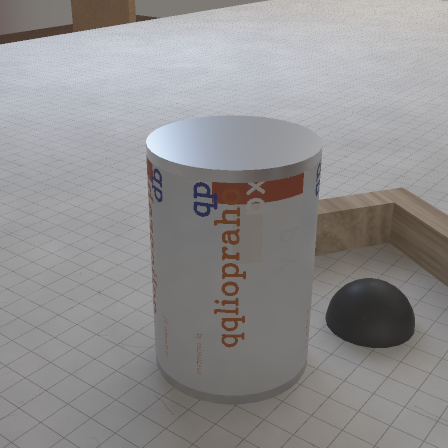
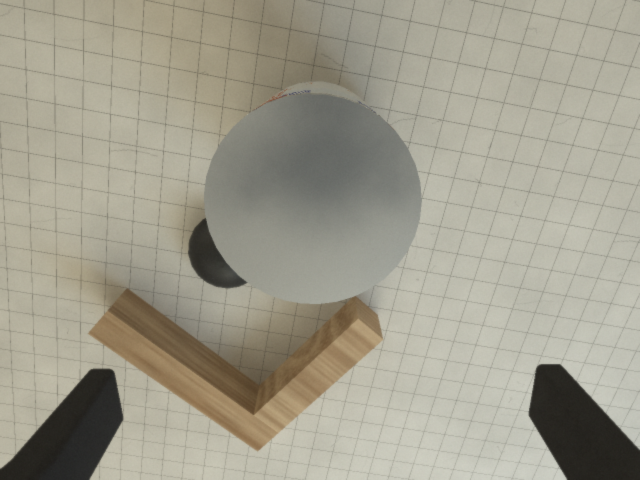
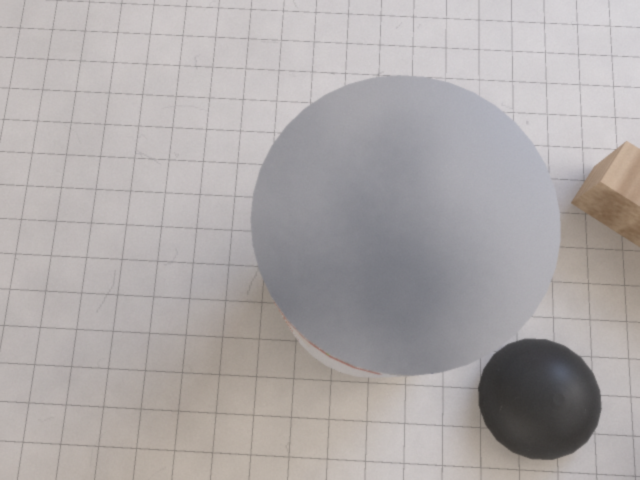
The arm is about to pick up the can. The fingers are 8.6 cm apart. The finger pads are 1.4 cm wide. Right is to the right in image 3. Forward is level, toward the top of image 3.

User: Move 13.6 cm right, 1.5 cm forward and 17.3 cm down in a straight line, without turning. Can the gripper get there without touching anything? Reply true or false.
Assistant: false
